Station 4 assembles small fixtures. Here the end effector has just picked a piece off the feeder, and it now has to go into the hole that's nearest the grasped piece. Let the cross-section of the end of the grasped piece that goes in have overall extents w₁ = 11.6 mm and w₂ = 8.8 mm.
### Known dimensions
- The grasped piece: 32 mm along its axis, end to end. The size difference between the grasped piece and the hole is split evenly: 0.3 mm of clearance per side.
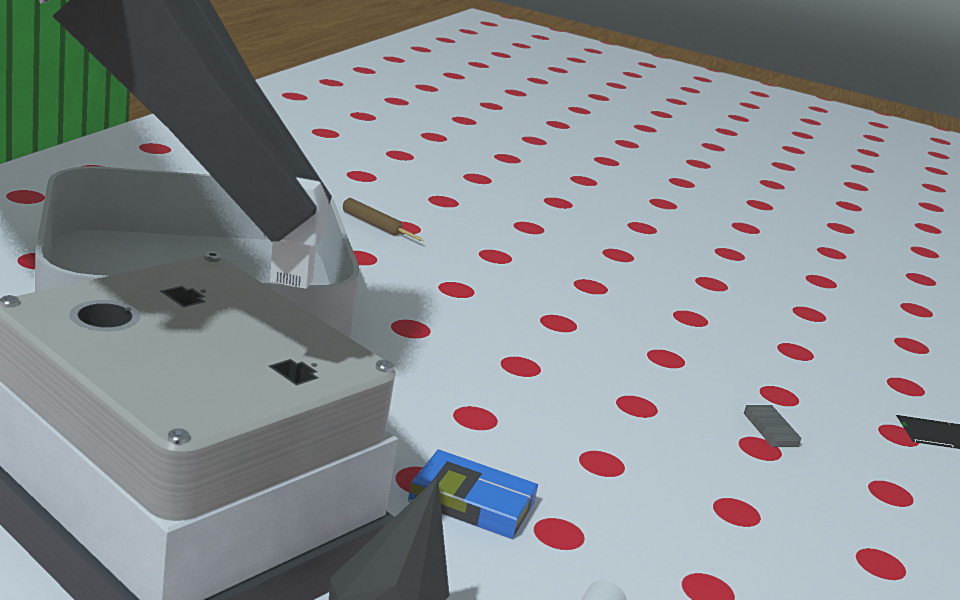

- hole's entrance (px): (293, 372)
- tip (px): (291, 281)
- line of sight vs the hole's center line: 60.5 degrees
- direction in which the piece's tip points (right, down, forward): [-0.13, 0.90, 0.41]
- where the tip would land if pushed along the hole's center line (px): (281, 372)
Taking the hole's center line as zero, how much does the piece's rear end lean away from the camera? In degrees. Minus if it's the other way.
1.2
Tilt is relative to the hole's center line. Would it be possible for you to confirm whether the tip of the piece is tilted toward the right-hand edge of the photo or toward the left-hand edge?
It is tilted toward the right-hand edge.
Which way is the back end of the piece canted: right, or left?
It's canted left.
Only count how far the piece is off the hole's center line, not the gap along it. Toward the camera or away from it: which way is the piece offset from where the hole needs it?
Toward
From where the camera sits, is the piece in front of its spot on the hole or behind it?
in front
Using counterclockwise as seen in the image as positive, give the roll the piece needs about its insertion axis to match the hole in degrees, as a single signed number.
-32.2
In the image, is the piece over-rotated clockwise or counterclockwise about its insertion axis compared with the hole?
counterclockwise
